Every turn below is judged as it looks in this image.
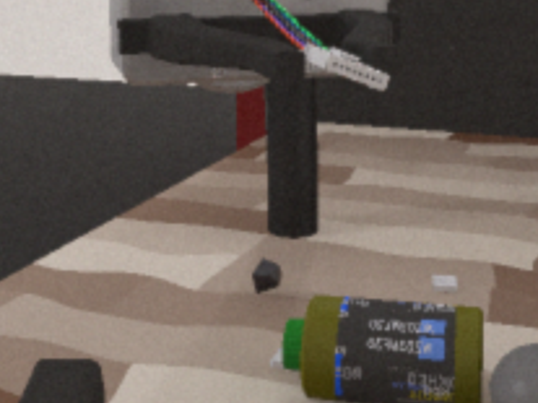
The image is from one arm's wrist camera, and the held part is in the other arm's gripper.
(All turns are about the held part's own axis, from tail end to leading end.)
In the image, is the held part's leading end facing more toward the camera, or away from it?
Toward
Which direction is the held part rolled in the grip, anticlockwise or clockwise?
Clockwise
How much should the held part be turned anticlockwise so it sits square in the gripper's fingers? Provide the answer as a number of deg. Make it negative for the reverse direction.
22
